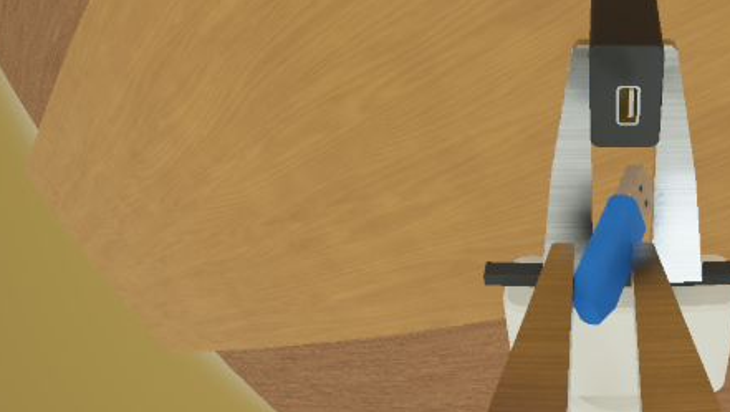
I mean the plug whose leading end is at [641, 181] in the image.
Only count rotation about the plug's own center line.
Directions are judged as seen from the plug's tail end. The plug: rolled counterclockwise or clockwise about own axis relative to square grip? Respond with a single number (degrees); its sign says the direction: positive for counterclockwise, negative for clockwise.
17
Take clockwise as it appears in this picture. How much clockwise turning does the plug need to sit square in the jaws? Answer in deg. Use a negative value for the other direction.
17
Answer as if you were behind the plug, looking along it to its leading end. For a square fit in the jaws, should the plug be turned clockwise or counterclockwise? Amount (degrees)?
Clockwise, 17°
